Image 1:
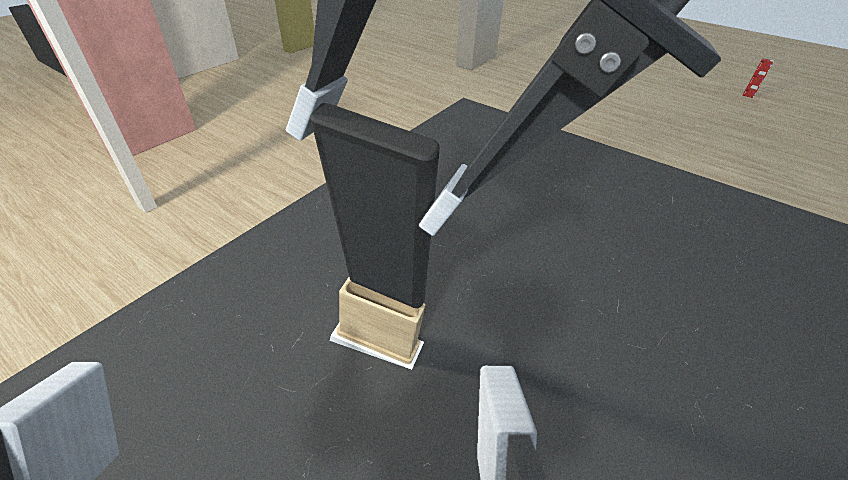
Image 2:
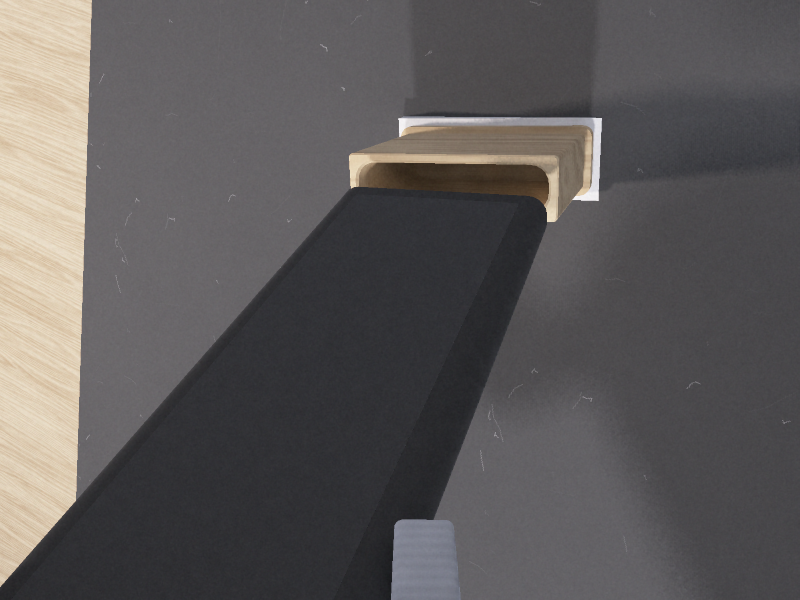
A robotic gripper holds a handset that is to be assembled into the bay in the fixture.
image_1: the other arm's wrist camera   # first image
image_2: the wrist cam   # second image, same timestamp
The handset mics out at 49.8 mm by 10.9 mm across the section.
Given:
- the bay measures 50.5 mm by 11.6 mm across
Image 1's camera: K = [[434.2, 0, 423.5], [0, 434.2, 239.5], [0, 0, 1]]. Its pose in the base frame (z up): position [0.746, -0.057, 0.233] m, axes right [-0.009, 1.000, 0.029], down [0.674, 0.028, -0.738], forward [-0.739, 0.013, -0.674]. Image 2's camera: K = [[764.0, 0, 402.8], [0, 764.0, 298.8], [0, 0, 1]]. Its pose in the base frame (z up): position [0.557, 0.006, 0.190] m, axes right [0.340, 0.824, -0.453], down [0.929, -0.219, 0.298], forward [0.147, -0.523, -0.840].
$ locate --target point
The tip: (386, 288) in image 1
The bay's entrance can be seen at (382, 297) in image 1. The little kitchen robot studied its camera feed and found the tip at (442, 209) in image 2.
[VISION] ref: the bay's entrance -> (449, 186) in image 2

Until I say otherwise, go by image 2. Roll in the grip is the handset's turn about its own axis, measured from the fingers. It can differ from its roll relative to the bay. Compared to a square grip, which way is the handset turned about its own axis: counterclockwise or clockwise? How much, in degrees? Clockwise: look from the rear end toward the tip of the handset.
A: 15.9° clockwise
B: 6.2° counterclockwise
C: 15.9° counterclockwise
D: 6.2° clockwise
B
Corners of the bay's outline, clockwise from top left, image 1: (351, 278), (421, 305), (415, 318), (343, 290)

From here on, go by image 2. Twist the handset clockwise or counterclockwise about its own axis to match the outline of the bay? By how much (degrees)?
1.4° counterclockwise
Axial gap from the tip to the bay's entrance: 14.7 mm
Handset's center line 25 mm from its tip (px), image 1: (385, 269)

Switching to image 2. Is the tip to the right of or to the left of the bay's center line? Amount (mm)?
3.1 mm right

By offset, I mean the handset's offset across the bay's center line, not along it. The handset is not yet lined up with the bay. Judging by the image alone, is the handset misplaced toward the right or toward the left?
Toward the right
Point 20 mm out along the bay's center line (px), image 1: (384, 278)
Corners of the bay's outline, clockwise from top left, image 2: (356, 162), (548, 165), (547, 212), (359, 205)
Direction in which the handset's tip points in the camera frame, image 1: [-0.04, 0.52, 0.86]
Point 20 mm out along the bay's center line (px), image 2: (423, 202)
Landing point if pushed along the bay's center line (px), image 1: (385, 302)

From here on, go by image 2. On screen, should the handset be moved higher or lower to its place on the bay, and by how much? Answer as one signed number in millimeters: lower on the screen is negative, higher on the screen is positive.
+2.7 mm

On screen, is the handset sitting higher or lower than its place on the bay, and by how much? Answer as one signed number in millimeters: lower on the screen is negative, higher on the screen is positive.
-2.7 mm
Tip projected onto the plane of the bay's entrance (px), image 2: (460, 198)

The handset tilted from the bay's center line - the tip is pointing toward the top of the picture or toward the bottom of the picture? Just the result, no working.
Up

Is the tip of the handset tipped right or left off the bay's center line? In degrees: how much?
0.5° left
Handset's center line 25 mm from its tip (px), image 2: (408, 263)

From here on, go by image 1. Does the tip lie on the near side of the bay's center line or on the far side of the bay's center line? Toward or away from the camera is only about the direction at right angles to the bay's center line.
Near side

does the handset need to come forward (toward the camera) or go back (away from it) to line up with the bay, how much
back, 3.6 mm
